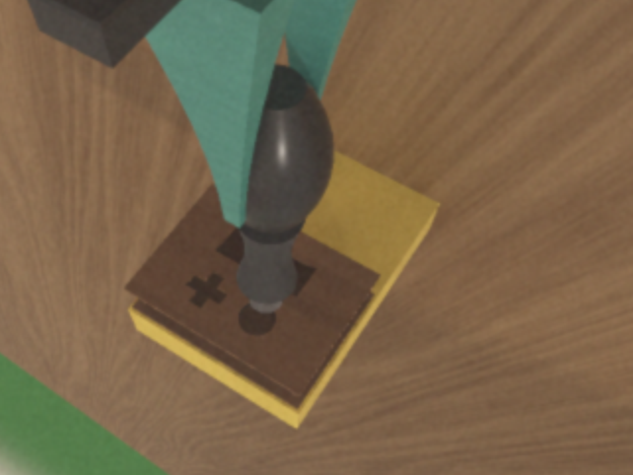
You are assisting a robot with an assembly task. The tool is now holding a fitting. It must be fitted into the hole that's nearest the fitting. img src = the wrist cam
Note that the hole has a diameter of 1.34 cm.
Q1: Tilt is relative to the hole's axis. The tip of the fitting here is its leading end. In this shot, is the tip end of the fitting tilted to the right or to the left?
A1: It's tilted to the left.
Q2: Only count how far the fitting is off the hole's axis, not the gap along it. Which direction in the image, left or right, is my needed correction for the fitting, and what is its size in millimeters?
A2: Left, 3.2 mm
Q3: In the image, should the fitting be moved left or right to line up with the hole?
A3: Left
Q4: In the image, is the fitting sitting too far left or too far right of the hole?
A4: Right
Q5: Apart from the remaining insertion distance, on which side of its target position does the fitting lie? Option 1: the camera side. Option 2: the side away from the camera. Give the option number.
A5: 2
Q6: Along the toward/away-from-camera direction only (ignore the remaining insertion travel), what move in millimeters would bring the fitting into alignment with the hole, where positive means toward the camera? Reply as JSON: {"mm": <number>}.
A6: {"mm": 2.8}
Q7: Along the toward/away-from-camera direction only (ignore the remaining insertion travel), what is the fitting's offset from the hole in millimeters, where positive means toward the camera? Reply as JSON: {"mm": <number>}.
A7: {"mm": -2.8}
